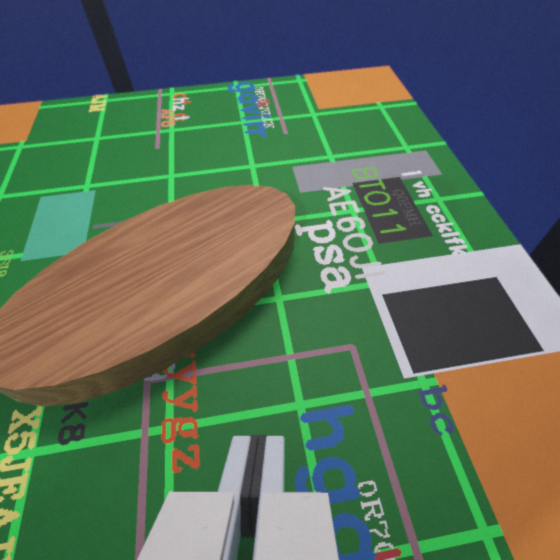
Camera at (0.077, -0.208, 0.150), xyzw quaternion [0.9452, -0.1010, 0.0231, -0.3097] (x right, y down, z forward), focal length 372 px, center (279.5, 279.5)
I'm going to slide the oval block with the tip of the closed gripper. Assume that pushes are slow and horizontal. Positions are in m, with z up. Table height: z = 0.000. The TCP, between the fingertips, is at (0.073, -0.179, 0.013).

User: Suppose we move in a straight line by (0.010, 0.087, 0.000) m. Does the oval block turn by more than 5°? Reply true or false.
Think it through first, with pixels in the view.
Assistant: The push goes from (259, 450) to (248, 255).
In the view, it goes mostly up.
The center of mass is at (161, 280). Projected to the push's height, it's at (159, 275).
The push's line passes right of the center of mass.
Pushing up, right of the center of mass, turns it counterclockwise.
Answer: true
